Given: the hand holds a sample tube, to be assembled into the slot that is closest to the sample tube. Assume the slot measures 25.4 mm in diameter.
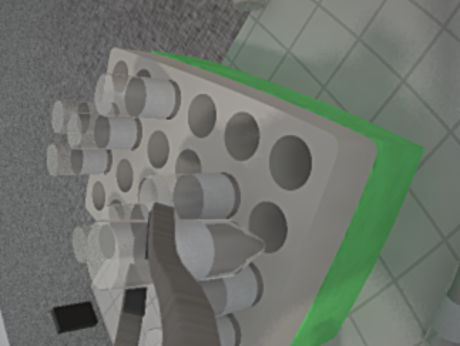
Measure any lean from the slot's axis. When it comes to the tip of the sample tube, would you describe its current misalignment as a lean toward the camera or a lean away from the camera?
Away
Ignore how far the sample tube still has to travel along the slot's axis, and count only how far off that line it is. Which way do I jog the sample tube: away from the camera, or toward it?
away
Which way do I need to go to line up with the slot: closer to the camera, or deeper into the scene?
Deeper into the scene.
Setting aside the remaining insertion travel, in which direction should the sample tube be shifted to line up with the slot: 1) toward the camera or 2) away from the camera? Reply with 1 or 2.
2
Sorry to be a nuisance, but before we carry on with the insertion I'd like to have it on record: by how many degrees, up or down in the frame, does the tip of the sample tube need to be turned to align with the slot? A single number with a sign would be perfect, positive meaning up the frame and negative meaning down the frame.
+4°
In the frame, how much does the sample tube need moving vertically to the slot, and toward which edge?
8.0 mm, toward the top edge
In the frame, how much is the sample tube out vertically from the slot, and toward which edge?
8.0 mm, toward the bottom edge
